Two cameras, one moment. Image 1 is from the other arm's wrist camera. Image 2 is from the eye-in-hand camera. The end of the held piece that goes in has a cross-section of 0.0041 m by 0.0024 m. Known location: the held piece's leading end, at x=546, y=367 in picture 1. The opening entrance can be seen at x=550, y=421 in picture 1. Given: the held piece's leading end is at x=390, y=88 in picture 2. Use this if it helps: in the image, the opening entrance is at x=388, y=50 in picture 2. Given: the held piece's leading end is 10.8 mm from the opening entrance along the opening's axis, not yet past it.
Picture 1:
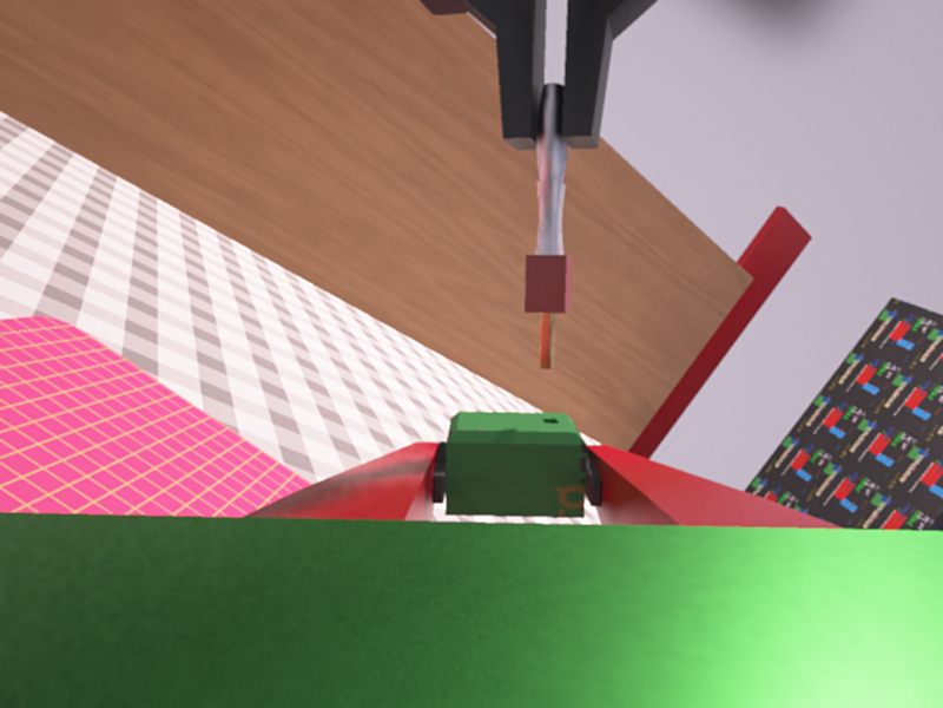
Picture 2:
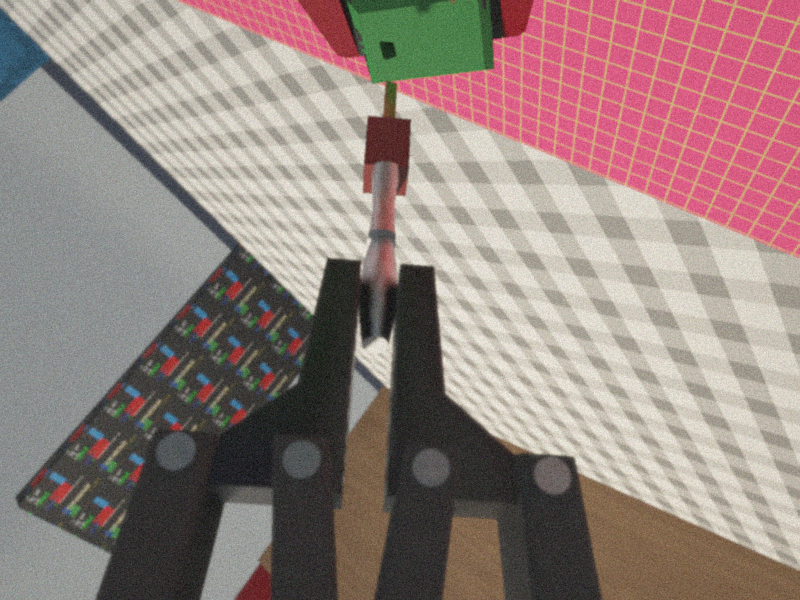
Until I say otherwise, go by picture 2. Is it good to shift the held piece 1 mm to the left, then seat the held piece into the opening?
No. Turn the held piece 15° anticlockwise, as seen from its back end. Then make that move, and guide it straight in.
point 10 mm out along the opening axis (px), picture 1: x=552, y=371
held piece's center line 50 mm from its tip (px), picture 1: x=553, y=105
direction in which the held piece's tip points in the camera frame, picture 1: [-0.01, 0.99, 0.13]
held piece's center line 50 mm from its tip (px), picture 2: x=376, y=325
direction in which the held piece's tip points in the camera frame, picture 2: [0.04, -0.88, 0.47]
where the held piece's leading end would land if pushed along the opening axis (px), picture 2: x=393, y=49
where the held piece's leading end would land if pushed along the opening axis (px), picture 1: x=544, y=420
